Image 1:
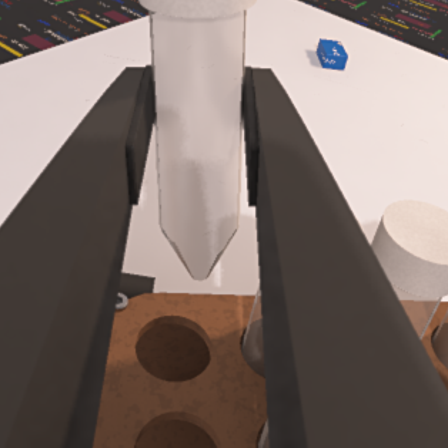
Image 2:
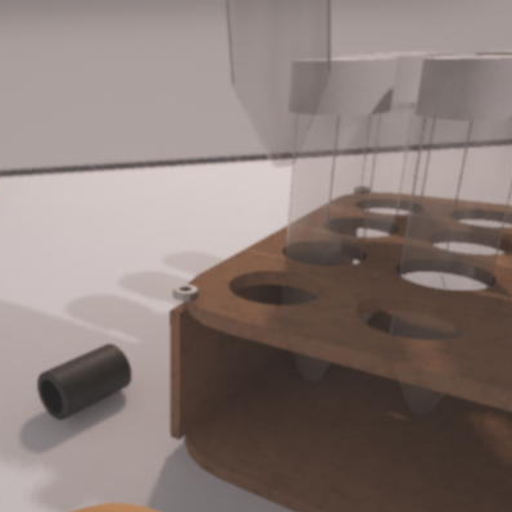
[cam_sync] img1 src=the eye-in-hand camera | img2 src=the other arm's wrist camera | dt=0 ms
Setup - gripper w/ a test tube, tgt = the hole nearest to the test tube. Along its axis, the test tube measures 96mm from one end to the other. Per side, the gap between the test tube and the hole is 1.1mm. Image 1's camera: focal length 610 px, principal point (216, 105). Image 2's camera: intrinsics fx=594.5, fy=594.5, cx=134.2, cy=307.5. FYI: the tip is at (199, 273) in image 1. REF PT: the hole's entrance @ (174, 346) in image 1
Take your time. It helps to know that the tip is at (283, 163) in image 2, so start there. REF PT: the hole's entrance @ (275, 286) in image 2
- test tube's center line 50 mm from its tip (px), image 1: (198, 125)
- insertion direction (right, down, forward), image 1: [-0.16, 0.85, 0.51]
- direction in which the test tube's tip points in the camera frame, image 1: [-0.01, 0.88, 0.48]
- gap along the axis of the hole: 30.7 mm
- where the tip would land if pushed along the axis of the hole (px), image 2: (275, 281)
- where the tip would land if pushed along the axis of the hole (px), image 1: (185, 342)
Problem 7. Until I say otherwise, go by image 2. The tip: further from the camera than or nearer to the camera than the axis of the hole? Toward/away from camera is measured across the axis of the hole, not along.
further
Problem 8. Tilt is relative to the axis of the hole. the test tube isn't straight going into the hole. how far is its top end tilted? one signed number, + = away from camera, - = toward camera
-6.5°
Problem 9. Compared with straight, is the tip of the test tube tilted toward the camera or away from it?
The tip is tilted 6.5° away from the camera.
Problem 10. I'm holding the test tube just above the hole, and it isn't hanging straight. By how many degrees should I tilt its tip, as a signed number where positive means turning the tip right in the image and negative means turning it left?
-6.1°
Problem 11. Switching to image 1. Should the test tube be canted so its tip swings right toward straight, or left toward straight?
Left
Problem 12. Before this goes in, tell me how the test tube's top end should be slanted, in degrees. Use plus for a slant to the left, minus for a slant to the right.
-8.8°
